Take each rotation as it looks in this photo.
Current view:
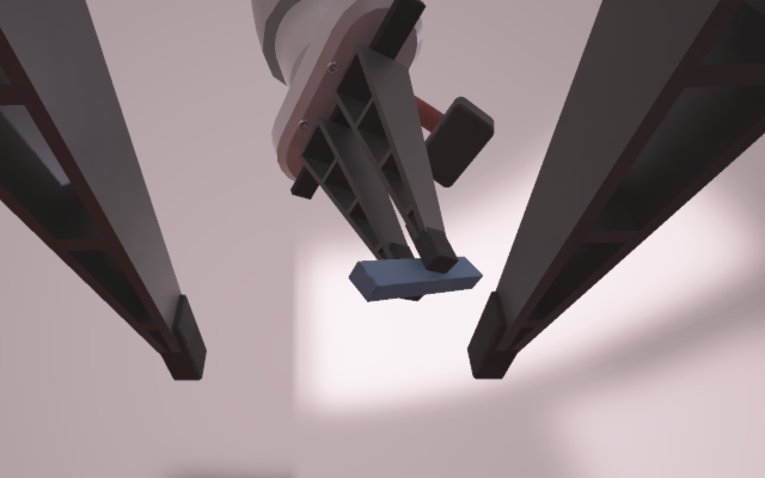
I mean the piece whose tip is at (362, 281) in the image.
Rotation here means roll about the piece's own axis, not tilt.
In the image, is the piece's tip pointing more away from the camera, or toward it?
Toward
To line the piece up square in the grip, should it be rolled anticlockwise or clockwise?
Clockwise
